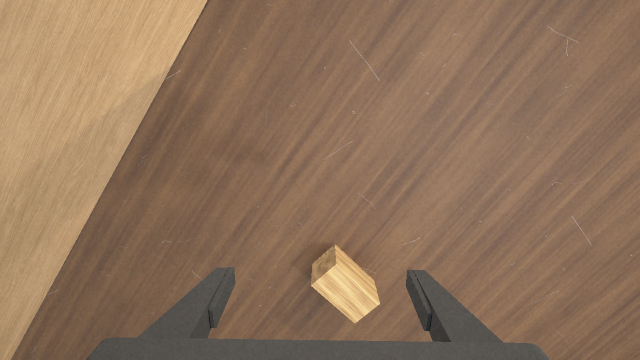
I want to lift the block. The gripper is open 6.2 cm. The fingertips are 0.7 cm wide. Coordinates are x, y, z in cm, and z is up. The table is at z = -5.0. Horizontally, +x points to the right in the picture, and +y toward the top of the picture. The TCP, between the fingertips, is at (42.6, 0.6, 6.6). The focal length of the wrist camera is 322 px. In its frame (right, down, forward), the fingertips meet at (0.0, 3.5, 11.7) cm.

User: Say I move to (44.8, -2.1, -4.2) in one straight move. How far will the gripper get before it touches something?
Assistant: All the way

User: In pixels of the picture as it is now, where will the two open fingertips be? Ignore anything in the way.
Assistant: (307, 222) and (395, 223)

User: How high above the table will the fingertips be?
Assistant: 0.8 cm

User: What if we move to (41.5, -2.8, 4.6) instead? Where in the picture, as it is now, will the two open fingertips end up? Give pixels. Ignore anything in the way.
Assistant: (228, 314) and (364, 316)

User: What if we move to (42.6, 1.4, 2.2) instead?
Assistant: (257, 208) and (384, 210)

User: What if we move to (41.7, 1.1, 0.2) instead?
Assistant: (248, 201) and (361, 202)

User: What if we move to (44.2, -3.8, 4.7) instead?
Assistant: (288, 335) and (422, 337)
